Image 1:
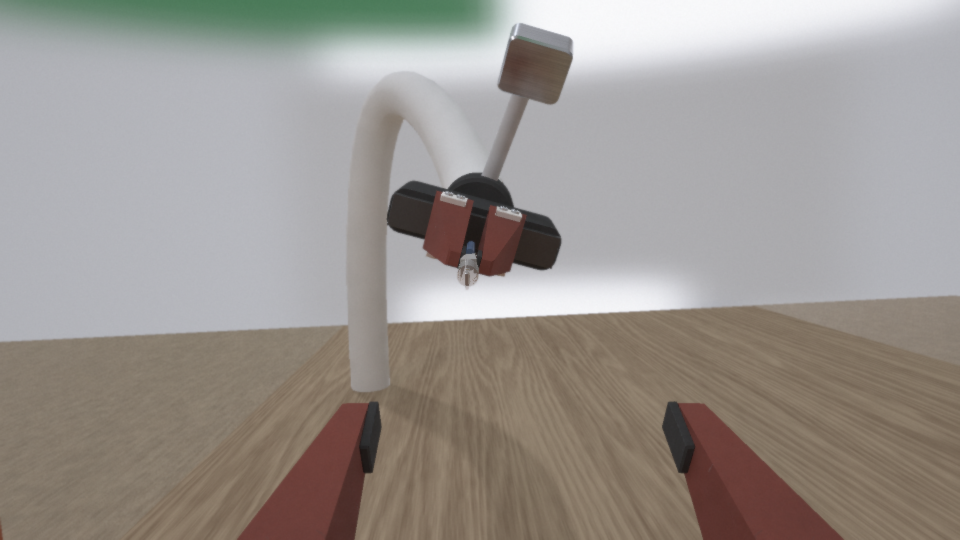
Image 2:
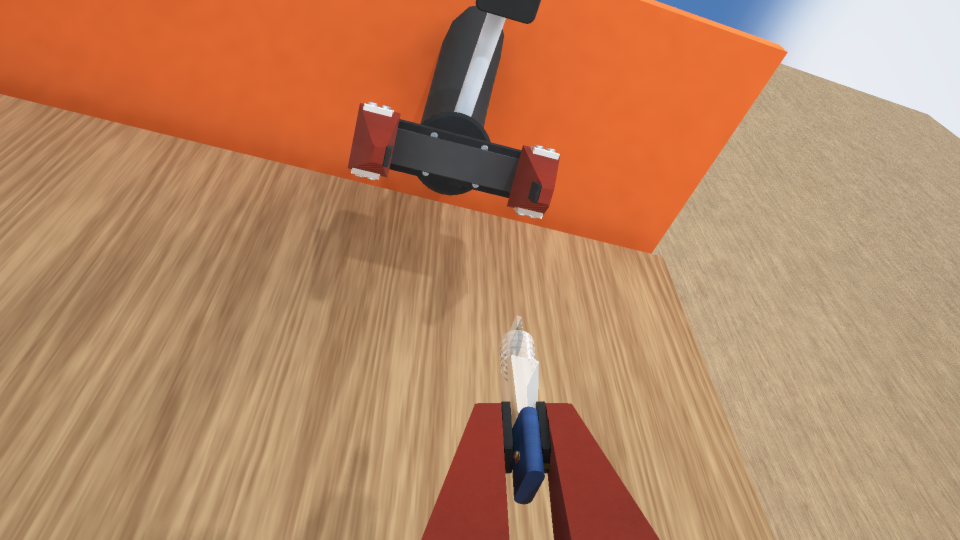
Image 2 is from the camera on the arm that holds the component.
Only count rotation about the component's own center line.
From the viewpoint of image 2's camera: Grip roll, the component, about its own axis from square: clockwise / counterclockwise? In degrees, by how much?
17 deg clockwise

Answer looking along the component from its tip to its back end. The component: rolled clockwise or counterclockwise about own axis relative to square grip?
counterclockwise

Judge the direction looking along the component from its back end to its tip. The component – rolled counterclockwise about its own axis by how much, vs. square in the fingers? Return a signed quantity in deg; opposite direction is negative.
-17
